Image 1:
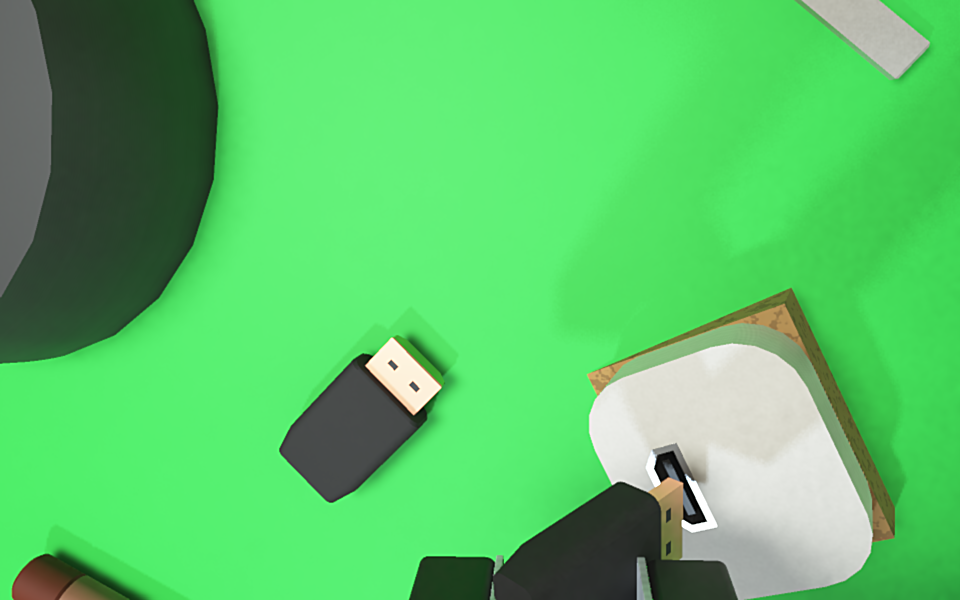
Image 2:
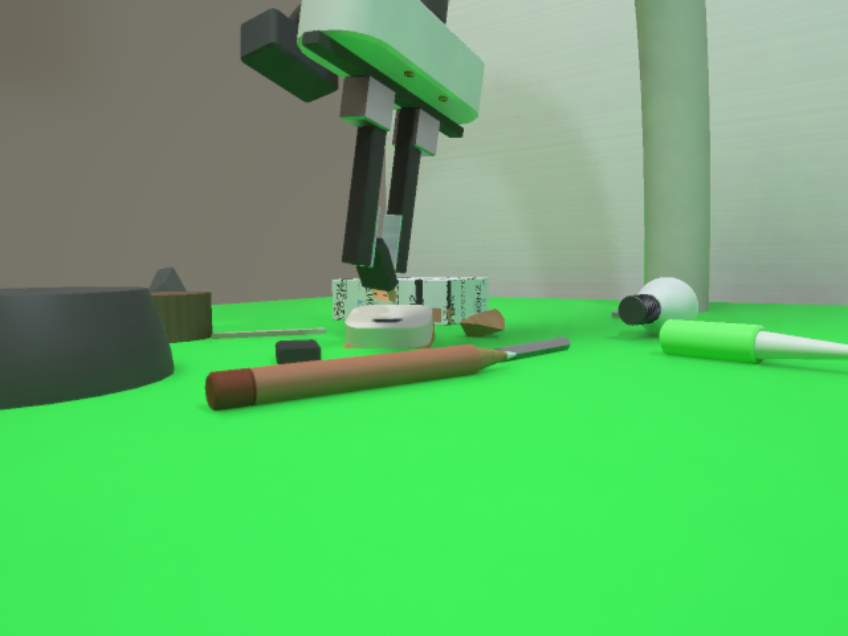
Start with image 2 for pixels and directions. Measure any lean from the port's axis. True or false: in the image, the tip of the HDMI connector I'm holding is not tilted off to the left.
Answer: True
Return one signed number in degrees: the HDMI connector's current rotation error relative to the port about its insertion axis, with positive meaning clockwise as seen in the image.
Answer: 26
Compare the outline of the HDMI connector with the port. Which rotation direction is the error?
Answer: Clockwise
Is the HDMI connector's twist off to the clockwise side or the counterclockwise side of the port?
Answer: clockwise
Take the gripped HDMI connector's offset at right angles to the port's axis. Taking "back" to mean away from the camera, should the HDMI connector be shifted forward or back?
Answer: forward
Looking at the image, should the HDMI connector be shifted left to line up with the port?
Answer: No
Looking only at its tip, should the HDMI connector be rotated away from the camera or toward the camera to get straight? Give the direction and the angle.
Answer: Toward the camera, 19°
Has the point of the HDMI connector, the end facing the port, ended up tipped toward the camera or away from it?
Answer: Away from it
